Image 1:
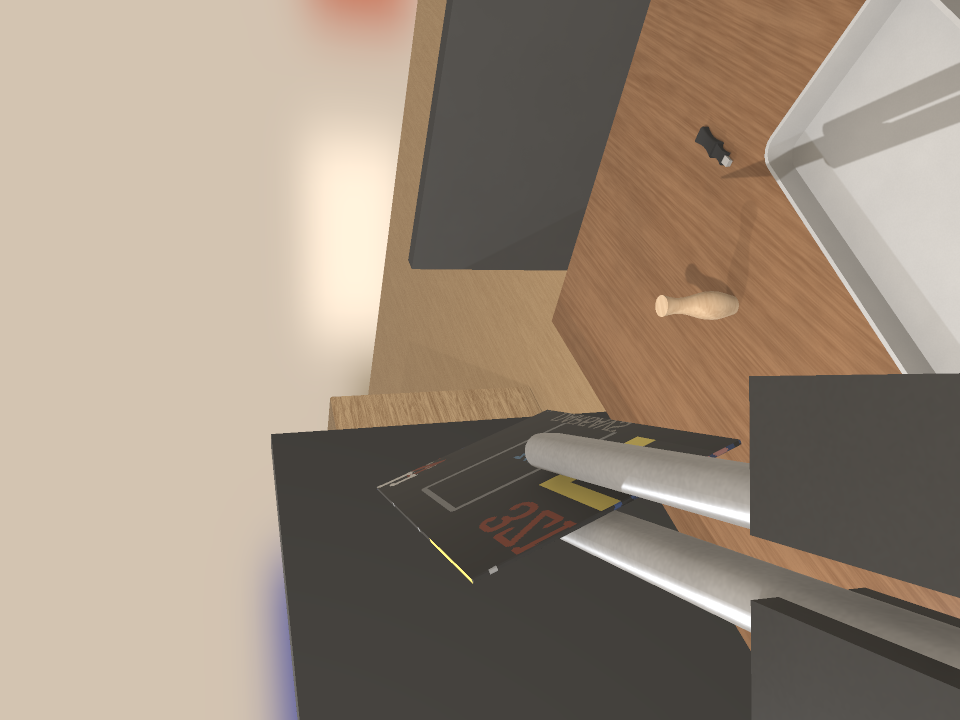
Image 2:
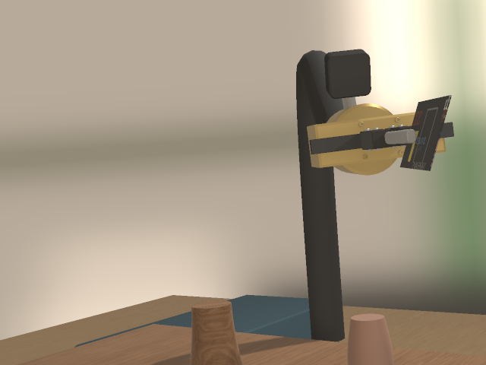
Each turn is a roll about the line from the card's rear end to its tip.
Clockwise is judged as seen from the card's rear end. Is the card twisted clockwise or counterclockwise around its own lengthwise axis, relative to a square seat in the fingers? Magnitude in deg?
counterclockwise, 22.5 deg
